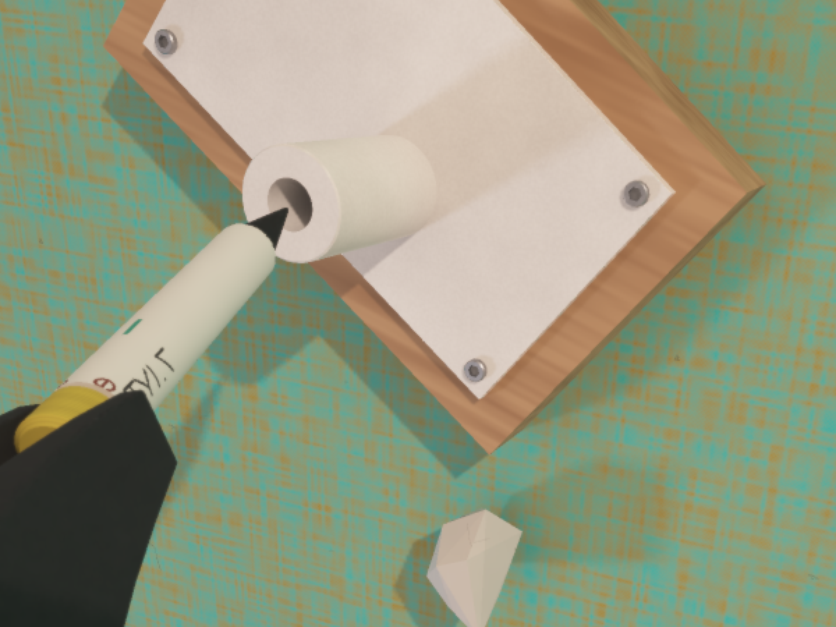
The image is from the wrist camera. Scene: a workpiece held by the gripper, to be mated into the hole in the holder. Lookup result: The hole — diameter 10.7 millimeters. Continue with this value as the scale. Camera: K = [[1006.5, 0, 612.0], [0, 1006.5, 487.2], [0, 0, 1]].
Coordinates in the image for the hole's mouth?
(289, 204)
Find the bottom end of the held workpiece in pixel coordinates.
(286, 209)
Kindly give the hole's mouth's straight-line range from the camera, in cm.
22.1 cm
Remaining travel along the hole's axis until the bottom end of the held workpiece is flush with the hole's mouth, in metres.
0.0137 m
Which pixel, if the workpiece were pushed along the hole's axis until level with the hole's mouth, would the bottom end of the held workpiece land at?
(328, 202)
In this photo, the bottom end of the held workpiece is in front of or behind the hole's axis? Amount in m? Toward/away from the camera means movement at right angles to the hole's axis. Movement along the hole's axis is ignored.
In front, 0.0091 m
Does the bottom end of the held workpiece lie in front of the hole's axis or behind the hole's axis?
In front
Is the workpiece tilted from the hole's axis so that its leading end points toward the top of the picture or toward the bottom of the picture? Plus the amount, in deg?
Up, 14°
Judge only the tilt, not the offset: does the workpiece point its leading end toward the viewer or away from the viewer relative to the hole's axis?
Away
